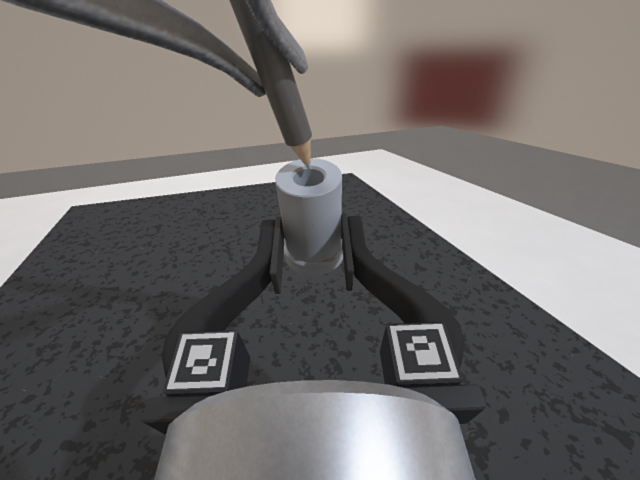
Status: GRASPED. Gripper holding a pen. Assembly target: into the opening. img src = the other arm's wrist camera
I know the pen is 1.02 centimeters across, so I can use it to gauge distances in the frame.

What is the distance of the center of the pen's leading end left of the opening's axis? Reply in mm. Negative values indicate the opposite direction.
-1
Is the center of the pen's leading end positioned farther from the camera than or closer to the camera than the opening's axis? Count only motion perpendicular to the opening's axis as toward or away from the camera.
farther
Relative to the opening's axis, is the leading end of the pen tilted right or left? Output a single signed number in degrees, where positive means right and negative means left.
13
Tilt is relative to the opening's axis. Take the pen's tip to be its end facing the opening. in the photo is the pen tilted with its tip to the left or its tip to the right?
right
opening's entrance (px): (308, 175)
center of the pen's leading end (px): (309, 168)
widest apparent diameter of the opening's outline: 31 px
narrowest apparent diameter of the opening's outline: 18 px
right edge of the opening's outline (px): (324, 174)
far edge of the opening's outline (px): (307, 166)
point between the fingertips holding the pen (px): (281, 76)
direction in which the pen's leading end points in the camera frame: [0.26, 0.65, 0.72]
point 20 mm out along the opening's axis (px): (304, 125)
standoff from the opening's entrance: 0 mm
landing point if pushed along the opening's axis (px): (309, 169)
